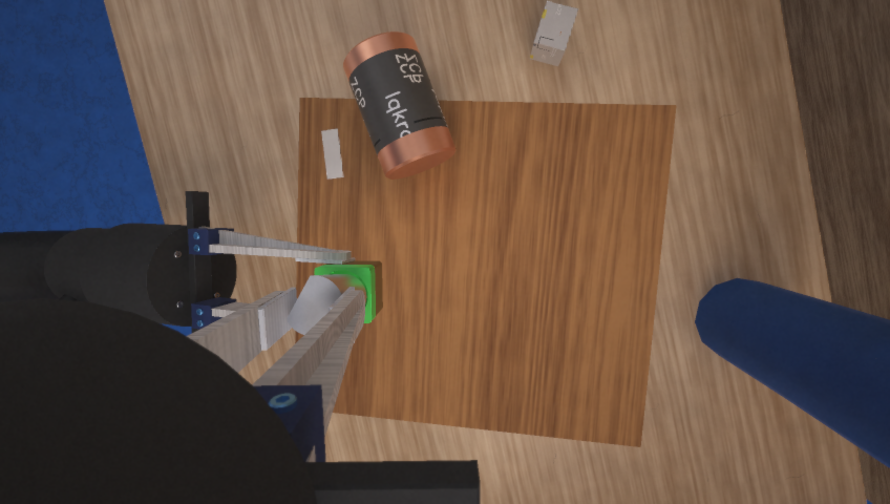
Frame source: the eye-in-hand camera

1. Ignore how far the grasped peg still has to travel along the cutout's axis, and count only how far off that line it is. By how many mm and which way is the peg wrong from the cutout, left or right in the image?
3.2 mm right
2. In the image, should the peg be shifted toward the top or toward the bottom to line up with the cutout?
Toward the bottom
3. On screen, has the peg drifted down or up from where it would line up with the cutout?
Up
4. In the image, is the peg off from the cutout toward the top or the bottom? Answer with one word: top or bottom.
top
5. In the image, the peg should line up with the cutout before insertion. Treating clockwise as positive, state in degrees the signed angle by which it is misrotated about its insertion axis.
+28°
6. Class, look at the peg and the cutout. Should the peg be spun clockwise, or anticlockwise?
anticlockwise
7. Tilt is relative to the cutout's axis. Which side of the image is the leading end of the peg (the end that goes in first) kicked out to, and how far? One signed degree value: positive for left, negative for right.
3°
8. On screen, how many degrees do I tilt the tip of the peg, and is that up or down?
8°, up
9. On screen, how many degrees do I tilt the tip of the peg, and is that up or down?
8°, up
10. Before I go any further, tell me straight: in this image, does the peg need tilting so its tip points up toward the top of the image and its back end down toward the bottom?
Yes
